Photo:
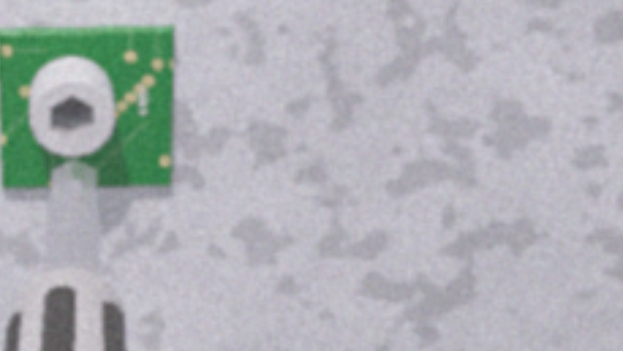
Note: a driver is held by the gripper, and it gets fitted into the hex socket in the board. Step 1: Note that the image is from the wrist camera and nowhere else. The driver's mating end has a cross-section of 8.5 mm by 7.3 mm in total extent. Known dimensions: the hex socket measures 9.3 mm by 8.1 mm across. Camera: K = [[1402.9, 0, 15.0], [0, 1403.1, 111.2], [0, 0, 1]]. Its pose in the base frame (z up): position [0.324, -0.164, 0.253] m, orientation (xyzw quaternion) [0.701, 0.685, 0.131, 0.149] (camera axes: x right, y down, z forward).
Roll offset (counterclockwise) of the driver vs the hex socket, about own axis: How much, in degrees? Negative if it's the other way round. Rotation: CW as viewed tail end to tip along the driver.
0
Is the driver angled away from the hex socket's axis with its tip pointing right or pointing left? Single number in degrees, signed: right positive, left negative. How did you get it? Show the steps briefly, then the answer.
Tip at (74, 180)
50 mm back along its center line: (69, 316)
If it were straight, that would be at (81, 339)
The difference has a component of 10.5 px left
At about 7.34 px/mm, that's 10.5 / 7.34 = 1.4 mm
Its tail end leans asin(1.4 / 50) = 2° that way, so its tip points right
=> +2
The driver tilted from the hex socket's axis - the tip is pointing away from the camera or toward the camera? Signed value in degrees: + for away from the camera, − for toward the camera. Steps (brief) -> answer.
Tip at (74, 180)
50 mm back along its center line: (69, 316)
If it were straight, that would be at (81, 339)
The difference has a component of 22.5 px toward the camera
At about 6.32 px/mm, that's 22.5 / 6.32 = 3.6 mm
Its tail end leans asin(3.6 / 50) = 4° that way, so its tip points away from the camera
=> +4
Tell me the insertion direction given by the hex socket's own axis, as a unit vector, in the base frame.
[0.00, 0.00, -1.00]
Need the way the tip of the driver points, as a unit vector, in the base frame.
[0.07, 0.03, -1.00]
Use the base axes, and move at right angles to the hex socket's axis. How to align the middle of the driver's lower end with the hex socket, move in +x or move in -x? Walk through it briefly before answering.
Move right ≈ 0.0 mm, along [-0.03, 1.00, 0.00]
Move away from the camera ≈ -1.1 mm, along [1.00, 0.03, 0.00]
x: 0.0 × -0.03 + -1.1 × 1.0 = -1.1 mm
=> -x
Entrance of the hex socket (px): (72, 118)
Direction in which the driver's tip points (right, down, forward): [0.05, -0.32, 0.94]
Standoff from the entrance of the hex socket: 24.3 mm
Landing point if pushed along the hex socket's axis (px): (72, 123)
